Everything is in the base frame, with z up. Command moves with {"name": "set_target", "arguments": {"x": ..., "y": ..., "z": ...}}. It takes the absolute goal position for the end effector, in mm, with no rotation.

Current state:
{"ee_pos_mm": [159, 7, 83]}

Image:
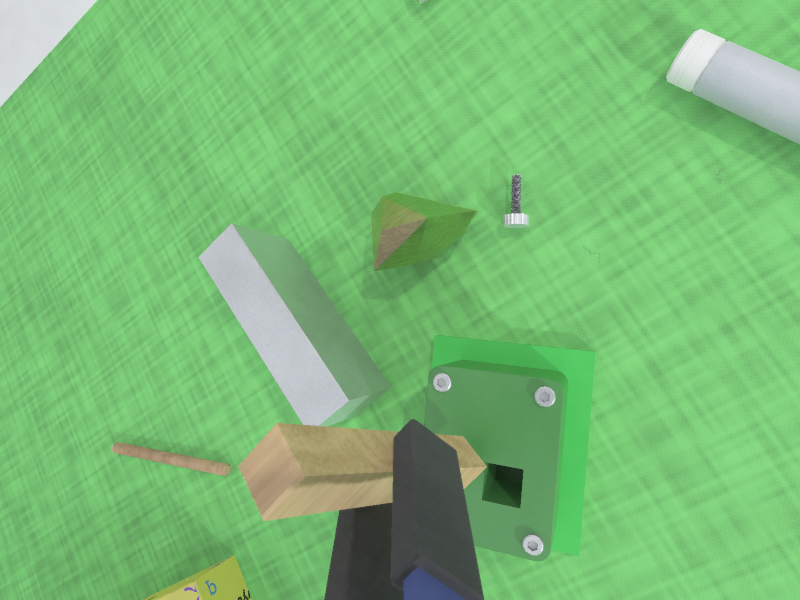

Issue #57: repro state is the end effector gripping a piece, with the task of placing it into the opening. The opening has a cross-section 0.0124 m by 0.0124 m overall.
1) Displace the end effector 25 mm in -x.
{"name": "set_target", "arguments": {"x": 134, "y": 7, "z": 83}}
